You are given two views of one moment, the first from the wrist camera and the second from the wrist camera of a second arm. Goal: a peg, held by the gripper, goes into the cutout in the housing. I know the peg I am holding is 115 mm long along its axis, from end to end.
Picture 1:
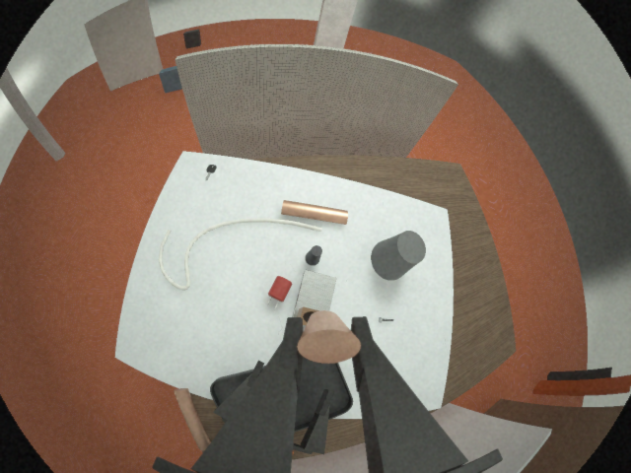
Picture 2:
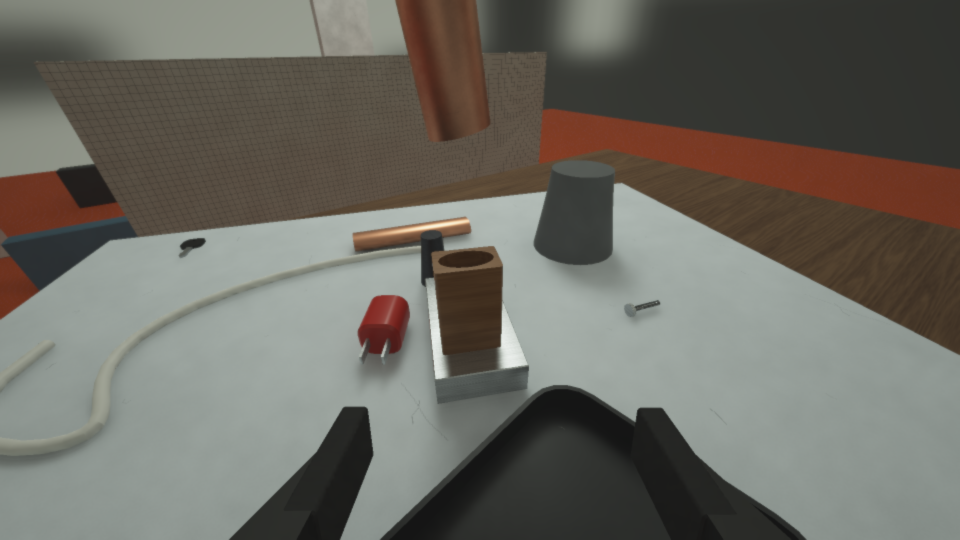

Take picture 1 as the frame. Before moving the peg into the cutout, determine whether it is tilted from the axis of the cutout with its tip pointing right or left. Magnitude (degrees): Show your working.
Tip at (324, 318)
50 mm back along its center line: (325, 326)
If it were straight, that would be at (337, 318)
The difference has a component of 12.1 px left
At about 1.35 px/mm, that's 12.1 / 1.35 = 9.0 mm
Its tail end leans asin(9.0 / 50) = 10° that way, so its tip points right
=> 10° right
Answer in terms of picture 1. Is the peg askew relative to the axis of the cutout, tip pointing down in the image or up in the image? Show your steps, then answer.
Tip at (324, 318)
50 mm back along its center line: (325, 326)
If it were straight, that would be at (337, 318)
The difference has a component of 7.0 px down in the image
At about 1.35 px/mm, that's 7.0 / 1.35 = 5.2 mm
Its tail end leans asin(5.2 / 50) = 6° that way, so its tip points up in the image
=> Up
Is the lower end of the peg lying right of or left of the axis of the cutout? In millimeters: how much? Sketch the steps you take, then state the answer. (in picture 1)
Tip at (324, 318), cutout at (314, 318)
Gap along the axis ≈ 61.2 mm
Pushed straight in, it lands at (314, 318)
Its miss has a component of 0.2 px left
Scale that way ≈ 0.82 px/mm
Offset = 0.2 / 0.82 = 0.2 mm
=> 0.2 mm left
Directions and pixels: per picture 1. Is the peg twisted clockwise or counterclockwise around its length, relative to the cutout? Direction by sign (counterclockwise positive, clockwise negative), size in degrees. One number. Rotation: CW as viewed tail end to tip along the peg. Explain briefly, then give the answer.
Across its tip, its midline runs from (309, 318) to (338, 318)
Matched to the cutout, that would run from (310, 315) to (338, 321)
So it's rolled about 14° counterclockwise
=> +14
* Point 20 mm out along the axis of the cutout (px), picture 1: (317, 318)
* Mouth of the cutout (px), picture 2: (466, 258)
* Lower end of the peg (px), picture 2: (459, 130)
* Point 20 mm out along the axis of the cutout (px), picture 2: (464, 222)
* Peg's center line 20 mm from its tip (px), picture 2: (450, 77)
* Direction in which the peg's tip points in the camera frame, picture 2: [0.14, 0.74, 0.66]
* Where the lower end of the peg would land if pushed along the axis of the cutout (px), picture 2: (465, 258)
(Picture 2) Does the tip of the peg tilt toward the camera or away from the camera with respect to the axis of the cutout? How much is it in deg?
9° away
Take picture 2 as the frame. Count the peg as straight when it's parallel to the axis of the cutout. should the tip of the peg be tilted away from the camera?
no
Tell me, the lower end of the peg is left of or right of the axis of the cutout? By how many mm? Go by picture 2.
0.3 mm left
